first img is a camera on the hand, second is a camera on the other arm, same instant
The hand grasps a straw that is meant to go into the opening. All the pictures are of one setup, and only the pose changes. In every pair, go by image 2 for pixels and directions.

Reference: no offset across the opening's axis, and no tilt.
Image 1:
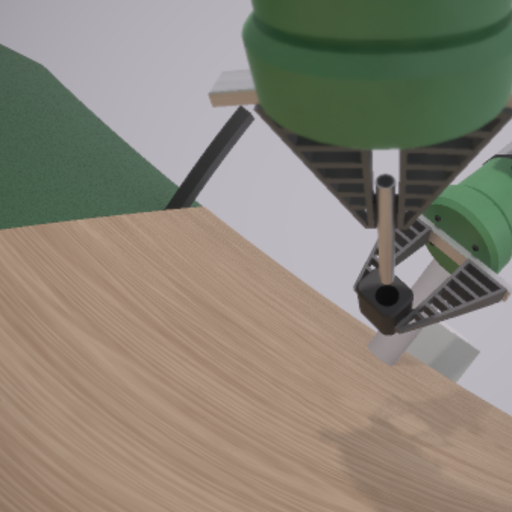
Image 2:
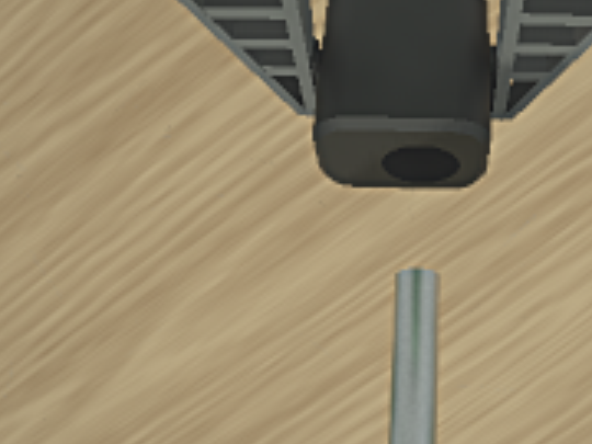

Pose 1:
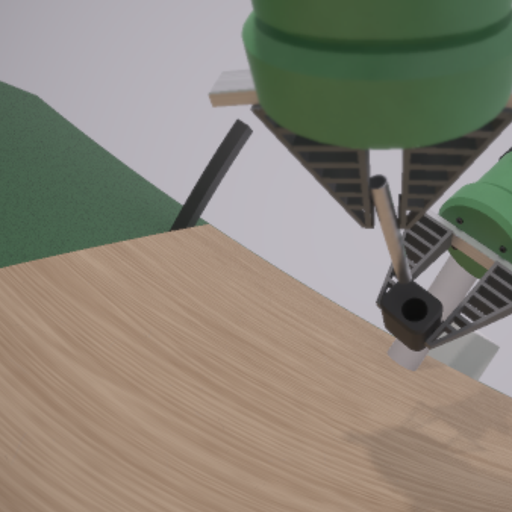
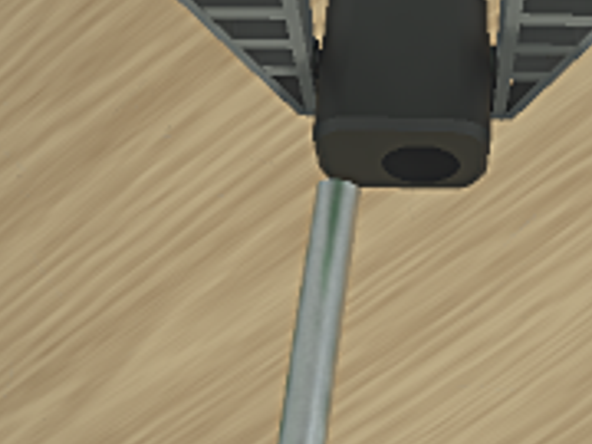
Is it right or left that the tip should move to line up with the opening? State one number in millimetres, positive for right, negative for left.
14.2

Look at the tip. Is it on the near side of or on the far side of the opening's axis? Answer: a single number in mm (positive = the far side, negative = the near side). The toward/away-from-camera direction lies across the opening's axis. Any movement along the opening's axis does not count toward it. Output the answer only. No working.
-6.7
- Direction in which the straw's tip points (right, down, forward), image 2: [0.10, -0.89, 0.44]

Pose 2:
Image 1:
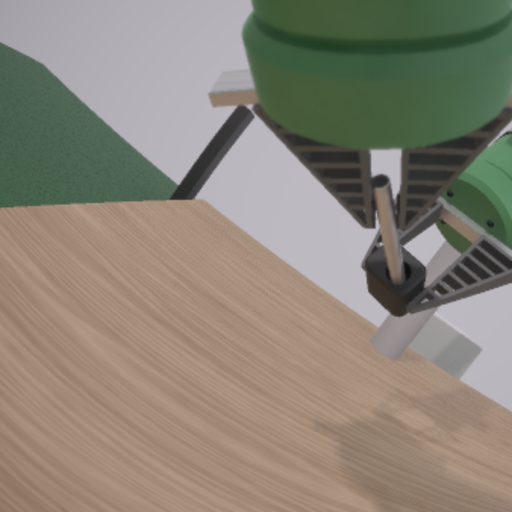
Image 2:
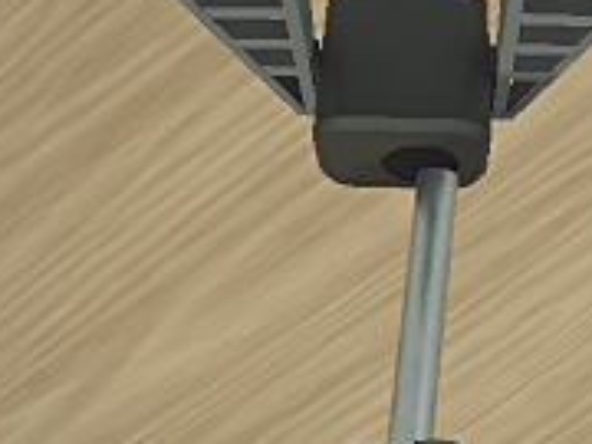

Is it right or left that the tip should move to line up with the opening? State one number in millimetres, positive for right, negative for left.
-3.2

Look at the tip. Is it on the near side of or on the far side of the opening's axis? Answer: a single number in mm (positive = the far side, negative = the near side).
3.5
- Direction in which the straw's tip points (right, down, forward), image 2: [0.10, -0.90, 0.43]

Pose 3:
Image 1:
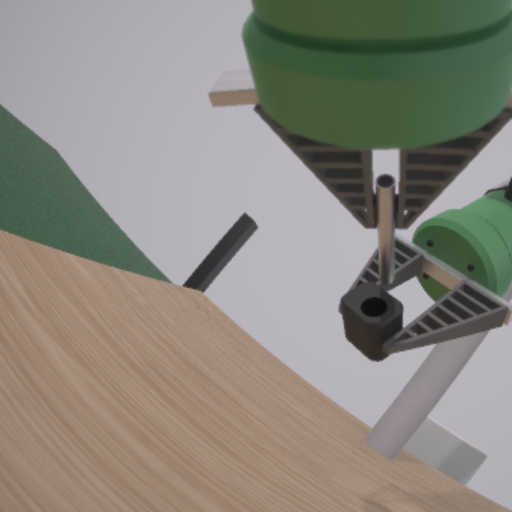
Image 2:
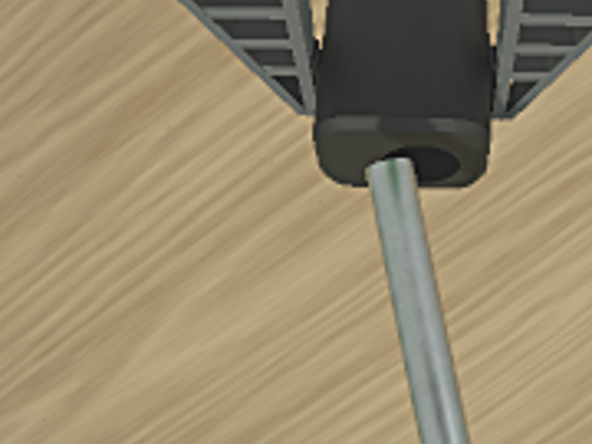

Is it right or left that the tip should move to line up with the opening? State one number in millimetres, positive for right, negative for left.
5.5

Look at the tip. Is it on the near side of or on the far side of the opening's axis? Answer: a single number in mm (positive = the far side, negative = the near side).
-14.2
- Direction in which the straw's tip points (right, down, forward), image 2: [-0.20, -0.93, 0.30]

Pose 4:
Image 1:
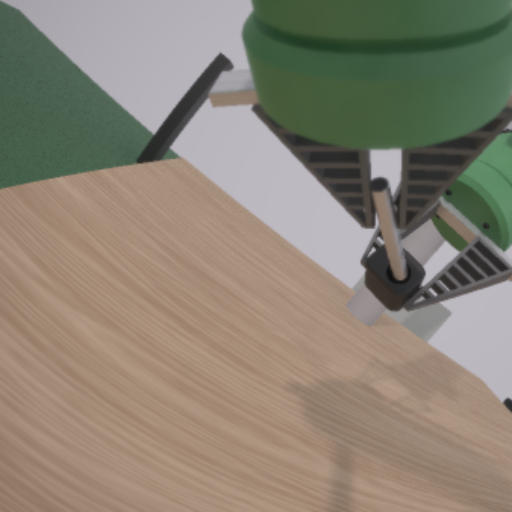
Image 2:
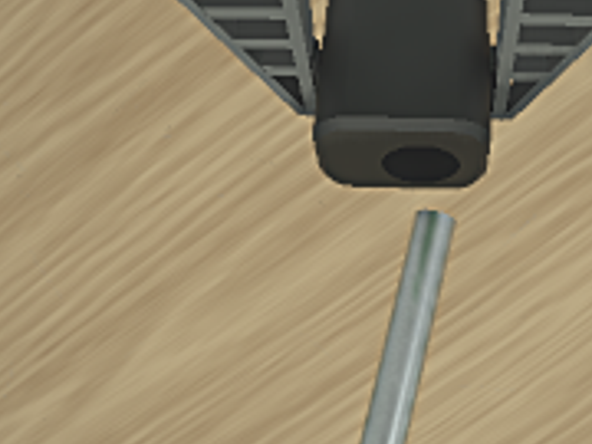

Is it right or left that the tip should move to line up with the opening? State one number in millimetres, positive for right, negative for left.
-3.0

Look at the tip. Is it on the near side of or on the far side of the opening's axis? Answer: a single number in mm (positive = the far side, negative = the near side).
3.2
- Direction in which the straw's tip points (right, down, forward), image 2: [0.22, -0.90, 0.39]
